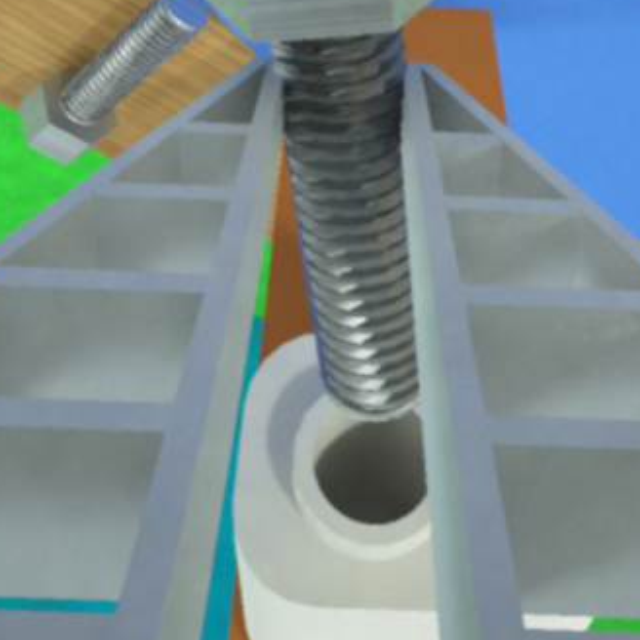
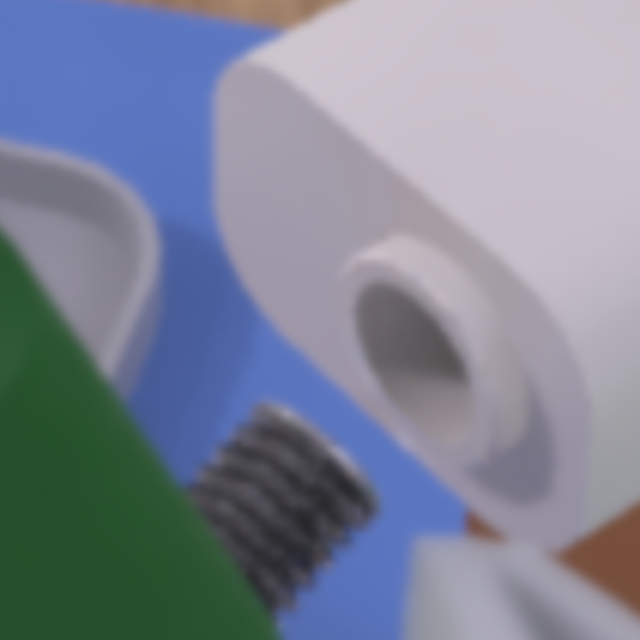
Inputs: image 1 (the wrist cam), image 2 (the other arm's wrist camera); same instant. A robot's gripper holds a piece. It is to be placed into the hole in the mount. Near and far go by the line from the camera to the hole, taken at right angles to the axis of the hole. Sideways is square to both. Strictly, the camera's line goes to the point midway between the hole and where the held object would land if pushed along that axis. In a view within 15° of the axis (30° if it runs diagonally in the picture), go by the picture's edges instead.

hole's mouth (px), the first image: [373, 455]
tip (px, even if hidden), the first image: [379, 375]
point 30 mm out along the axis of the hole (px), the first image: [386, 345]
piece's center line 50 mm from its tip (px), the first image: [337, 48]
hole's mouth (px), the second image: [413, 362]
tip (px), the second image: [321, 455]
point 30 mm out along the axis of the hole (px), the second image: [161, 513]
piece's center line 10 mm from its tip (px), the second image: [252, 532]
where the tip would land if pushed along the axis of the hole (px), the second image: [410, 402]
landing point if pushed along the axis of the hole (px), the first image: [375, 412]
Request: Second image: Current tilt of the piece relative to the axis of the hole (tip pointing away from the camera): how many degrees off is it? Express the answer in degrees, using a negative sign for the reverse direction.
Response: -10.2
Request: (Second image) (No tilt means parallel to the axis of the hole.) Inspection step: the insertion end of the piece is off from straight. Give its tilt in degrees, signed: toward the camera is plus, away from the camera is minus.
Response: 10.2°
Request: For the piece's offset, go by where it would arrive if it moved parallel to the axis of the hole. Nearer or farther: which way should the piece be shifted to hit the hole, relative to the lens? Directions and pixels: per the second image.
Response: Nearer
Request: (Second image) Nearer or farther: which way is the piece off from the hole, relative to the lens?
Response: Farther
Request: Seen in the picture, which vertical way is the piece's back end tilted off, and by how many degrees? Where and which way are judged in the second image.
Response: Down, 16.4°
